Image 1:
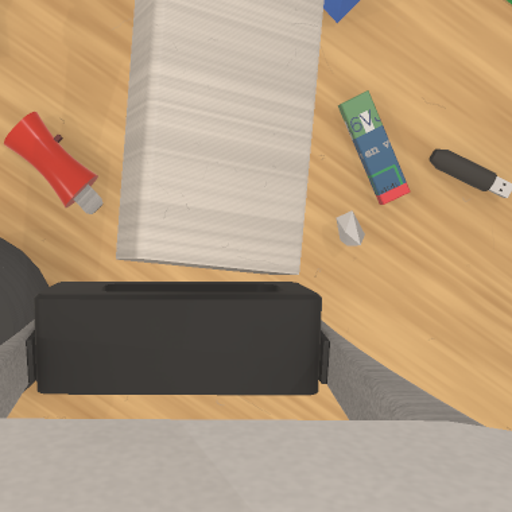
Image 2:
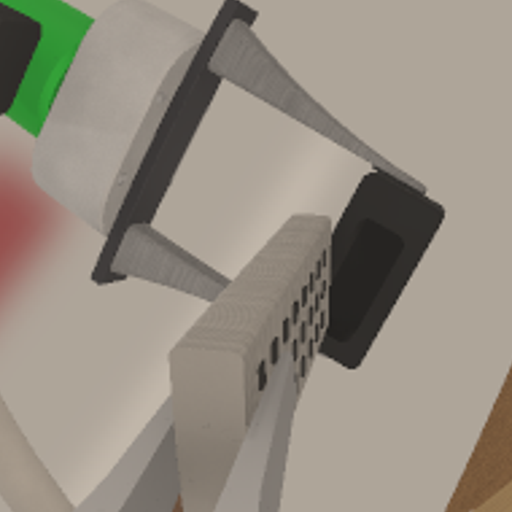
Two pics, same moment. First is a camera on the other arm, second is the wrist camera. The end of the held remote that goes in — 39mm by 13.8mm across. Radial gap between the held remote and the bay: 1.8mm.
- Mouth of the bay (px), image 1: [191, 287]
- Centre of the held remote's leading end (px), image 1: [209, 267]
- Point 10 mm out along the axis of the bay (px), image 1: [191, 245]
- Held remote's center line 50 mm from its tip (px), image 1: [229, 29]
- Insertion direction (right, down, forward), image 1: [0.00, 0.99, 0.17]
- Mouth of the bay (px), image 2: [354, 281]
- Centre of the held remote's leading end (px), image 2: [309, 272]
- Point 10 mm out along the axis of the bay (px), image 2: [349, 287]
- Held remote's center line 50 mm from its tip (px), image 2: [278, 325]
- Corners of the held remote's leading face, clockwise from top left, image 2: [290, 213], [331, 215], [328, 328], [288, 325]
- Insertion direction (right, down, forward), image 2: [0.06, -0.10, 0.99]
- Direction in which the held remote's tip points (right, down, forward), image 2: [0.00, -0.23, 0.97]
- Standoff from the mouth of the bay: 6 mm
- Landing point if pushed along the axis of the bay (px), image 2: [313, 269]
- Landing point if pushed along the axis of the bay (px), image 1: [209, 294]

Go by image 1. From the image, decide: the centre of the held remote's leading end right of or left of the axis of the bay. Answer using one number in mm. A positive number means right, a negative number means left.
4

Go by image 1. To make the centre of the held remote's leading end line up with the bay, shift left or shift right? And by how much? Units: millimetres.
Left, 4 mm

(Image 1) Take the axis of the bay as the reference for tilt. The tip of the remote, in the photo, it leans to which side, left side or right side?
left

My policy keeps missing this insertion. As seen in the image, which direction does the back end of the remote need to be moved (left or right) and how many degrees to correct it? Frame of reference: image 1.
Left, 4 degrees

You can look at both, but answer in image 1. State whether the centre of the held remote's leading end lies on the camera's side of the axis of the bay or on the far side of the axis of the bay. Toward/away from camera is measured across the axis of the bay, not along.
Camera's side

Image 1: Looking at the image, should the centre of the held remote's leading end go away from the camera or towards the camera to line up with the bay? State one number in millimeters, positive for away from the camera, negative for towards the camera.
14

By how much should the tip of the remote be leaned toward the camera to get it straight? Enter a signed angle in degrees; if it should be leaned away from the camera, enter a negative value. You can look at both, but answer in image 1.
-7°

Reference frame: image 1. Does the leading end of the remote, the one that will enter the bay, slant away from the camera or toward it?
toward

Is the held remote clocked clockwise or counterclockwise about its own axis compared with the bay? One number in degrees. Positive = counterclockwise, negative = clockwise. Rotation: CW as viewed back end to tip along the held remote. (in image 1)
25

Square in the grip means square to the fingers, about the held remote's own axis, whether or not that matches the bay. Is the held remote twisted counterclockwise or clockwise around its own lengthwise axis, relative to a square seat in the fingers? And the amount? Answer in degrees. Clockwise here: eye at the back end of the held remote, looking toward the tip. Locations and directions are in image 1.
Clockwise, 4 deg

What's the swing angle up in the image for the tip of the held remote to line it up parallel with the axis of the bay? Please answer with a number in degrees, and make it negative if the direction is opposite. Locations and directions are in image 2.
-7

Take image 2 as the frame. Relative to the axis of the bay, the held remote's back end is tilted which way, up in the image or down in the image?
Down

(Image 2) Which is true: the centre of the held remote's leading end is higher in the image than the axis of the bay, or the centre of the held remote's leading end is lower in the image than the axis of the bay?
Higher
